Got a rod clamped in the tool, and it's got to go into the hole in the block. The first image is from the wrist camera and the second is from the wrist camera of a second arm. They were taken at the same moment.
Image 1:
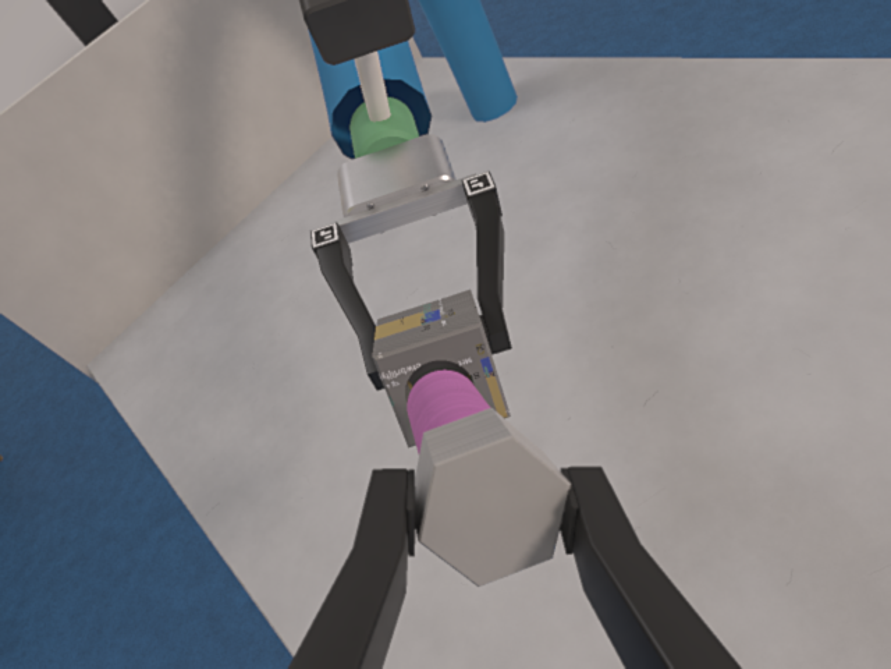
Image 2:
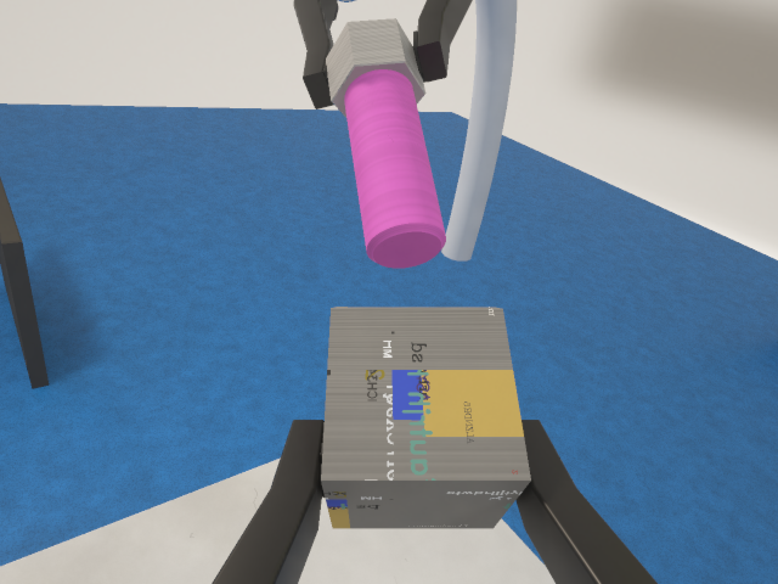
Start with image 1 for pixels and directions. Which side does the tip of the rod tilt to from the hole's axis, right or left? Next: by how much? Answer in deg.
Left, 6°
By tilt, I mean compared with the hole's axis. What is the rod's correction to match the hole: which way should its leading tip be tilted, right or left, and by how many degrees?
Right, 6 degrees
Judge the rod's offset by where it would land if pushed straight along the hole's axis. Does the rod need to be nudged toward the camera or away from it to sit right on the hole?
Away from it
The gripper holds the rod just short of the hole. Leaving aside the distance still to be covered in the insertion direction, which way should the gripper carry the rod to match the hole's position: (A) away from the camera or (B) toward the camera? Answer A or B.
A
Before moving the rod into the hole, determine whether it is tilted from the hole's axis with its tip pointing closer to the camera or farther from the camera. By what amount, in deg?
Farther, 11°
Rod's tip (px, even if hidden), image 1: [442, 404]
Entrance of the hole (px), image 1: [440, 392]
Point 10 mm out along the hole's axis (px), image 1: [441, 403]
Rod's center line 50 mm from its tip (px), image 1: [464, 449]
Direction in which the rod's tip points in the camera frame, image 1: [-0.12, -0.17, 0.98]
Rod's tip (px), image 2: [407, 251]
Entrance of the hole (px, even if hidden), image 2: [417, 348]
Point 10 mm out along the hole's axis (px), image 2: [416, 322]
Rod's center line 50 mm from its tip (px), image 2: [386, 137]
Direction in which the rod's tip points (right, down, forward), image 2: [0.14, 0.90, -0.42]
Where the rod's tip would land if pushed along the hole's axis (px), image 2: [410, 331]
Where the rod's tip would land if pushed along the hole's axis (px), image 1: [438, 370]
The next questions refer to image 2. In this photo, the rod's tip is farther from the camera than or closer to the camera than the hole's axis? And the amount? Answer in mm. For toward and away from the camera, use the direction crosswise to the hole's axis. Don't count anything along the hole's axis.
Closer, 10.5 mm
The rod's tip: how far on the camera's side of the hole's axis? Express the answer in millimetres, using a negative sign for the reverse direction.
+10.5
